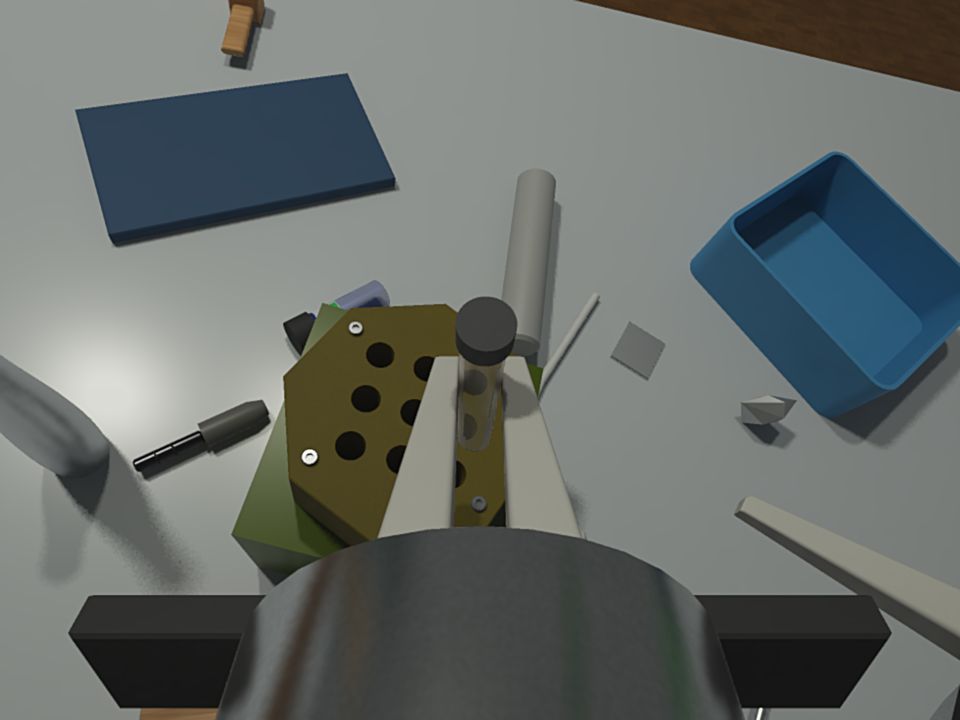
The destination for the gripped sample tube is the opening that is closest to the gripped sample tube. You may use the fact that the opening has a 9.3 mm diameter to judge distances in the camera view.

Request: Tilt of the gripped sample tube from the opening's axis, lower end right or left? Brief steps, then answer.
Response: Lower end at (473, 436)
50 mm back along its center line: (483, 354)
If it were straight, that would be at (527, 355)
The difference has a component of 43.2 px left
At about 5.17 px/mm, that's 43.2 / 5.17 = 8.4 mm
Its rear end leans asin(8.4 / 50) = 10° that way, so its lower end points right
Final answer: Right
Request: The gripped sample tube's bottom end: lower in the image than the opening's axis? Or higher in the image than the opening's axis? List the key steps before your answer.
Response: Lower end at (473, 436), opening at (451, 473)
Gap along the axis ≈ 34.2 mm
Pushed straight in, it lands at (451, 470)
Its miss has a component of 3.3 px up in the image
Scale that way ≈ 3.2 px/mm
Offset = 3.3 / 3.2 = 1.0 mm
Final answer: Higher
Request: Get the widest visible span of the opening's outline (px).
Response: 30 px
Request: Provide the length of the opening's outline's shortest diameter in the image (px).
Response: 29 px
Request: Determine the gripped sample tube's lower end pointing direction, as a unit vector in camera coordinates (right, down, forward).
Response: [-0.04, 0.42, 0.91]
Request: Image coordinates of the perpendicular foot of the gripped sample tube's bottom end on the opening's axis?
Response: (473, 440)
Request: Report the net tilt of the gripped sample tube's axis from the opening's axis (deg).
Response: 10°
